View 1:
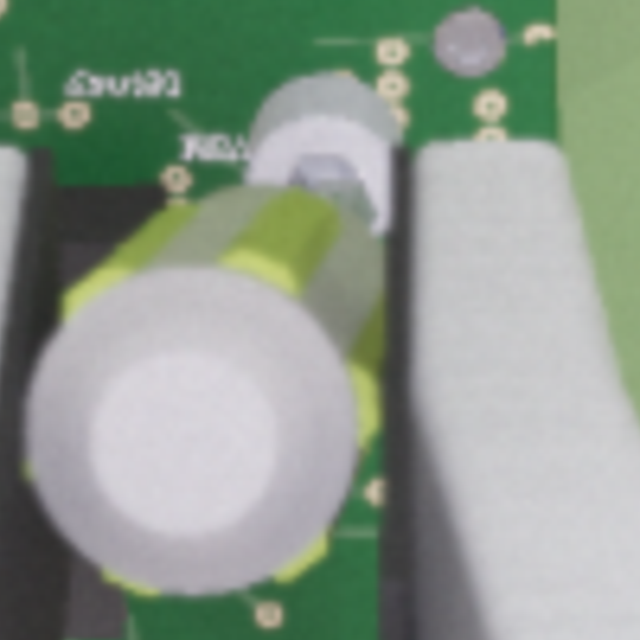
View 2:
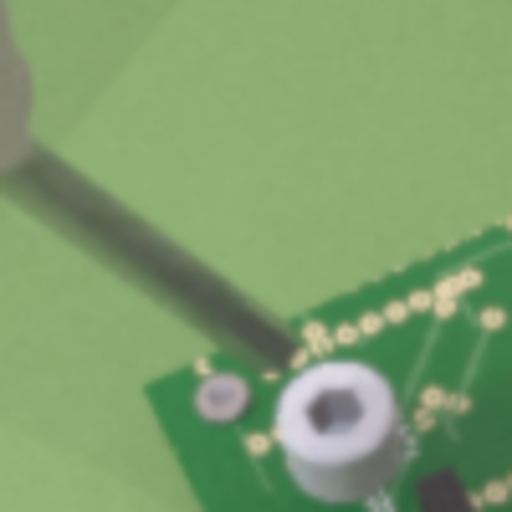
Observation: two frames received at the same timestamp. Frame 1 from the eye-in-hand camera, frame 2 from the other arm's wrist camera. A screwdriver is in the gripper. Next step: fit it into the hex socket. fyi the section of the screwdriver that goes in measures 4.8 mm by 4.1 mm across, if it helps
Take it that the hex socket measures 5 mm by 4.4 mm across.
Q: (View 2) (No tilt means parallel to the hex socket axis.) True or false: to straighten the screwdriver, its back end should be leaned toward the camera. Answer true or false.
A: false

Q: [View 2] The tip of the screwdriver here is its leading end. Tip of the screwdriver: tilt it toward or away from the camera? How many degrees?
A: Toward, 6°

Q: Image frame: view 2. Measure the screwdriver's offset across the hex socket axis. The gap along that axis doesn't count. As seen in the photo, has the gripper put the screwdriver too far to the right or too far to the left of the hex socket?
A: It has put it too far to the left.

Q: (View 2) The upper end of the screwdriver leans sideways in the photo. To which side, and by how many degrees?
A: Left, 20°
